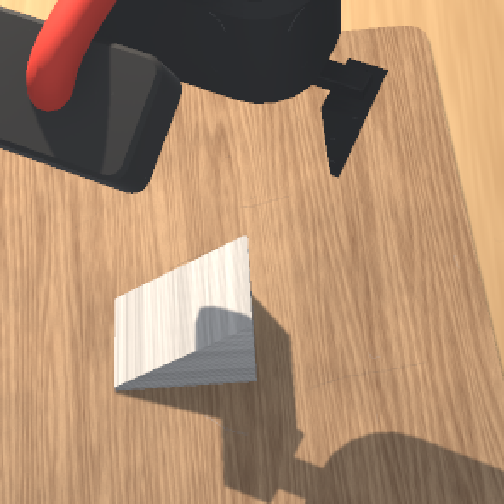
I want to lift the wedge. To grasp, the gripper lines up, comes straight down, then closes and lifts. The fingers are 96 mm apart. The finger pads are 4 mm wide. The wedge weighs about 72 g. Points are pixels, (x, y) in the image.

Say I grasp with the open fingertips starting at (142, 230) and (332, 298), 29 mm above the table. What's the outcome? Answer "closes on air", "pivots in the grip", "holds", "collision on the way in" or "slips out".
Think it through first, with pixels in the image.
Way in: clear.
The fingers overlap it by 18 mm from their tips.
They meet a corner or a slope.
That's too steep for friction to hold.
Answer: slips out
